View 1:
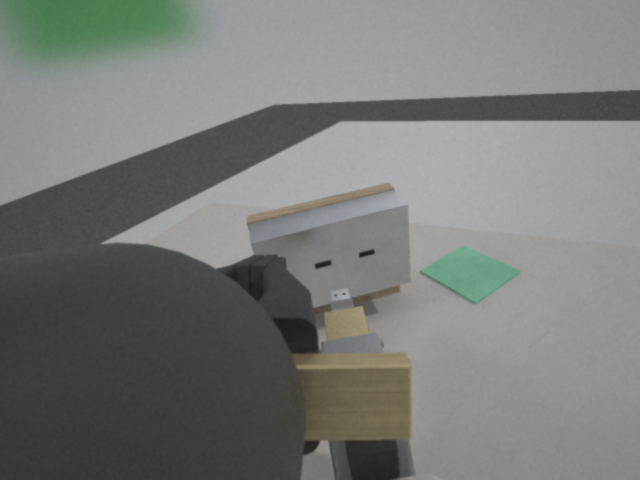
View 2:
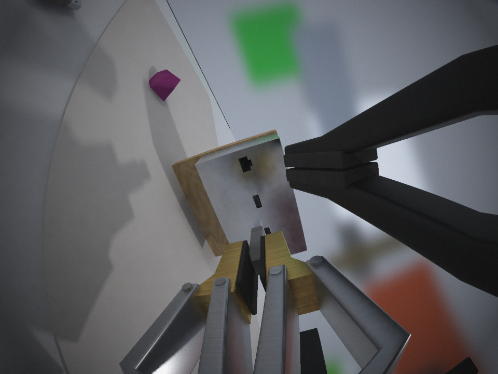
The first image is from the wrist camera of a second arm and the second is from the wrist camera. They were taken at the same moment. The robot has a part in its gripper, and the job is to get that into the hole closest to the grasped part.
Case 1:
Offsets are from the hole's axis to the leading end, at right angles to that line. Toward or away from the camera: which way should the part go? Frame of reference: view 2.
Toward the camera
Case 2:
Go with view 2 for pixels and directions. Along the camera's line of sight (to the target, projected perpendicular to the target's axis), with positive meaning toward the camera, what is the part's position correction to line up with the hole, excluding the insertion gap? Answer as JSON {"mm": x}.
{"mm": 3}
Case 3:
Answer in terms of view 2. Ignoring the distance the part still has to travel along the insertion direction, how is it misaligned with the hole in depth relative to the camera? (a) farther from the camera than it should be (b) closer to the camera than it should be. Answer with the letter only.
a
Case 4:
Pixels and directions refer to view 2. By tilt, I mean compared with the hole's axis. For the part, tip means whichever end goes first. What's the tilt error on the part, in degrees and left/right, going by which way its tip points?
2° right
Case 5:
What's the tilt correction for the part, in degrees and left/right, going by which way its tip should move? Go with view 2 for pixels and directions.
2° left
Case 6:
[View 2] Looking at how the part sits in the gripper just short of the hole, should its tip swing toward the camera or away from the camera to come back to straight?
Its tip should swing 7° toward the camera.
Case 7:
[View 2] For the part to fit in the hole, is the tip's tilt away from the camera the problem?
Yes
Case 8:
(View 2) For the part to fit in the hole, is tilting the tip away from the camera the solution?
No
